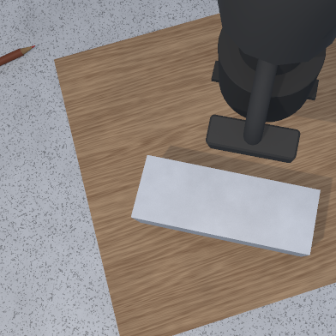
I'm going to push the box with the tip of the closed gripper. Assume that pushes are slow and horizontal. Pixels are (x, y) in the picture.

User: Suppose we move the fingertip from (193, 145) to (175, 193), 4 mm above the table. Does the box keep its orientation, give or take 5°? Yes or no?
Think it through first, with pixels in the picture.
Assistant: In the picture, it goes mostly down.
The center of mass is at (226, 207).
The push's line passes left of the center of mass.
Pushing down, left of the center of mass, turns it counterclockwise.
Answer: No
